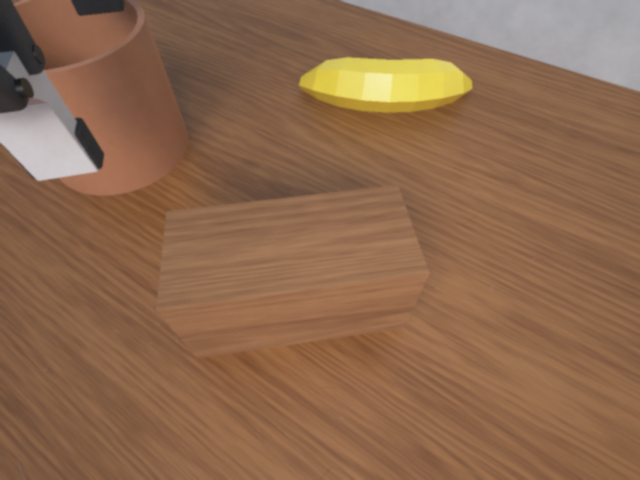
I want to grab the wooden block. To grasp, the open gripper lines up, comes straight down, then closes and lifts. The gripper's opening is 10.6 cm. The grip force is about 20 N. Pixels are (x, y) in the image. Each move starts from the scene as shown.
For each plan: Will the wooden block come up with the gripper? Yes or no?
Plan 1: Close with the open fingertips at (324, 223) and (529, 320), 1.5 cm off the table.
No
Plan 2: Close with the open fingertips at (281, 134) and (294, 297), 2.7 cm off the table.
No
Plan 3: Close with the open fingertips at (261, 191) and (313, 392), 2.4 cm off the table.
Yes
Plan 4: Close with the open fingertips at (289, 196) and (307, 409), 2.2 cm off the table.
Yes
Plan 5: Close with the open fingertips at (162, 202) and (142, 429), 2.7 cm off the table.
No
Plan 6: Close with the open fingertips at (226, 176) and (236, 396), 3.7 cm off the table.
Yes
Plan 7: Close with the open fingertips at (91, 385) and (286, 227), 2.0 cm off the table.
No
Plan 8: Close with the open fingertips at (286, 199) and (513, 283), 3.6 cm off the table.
No
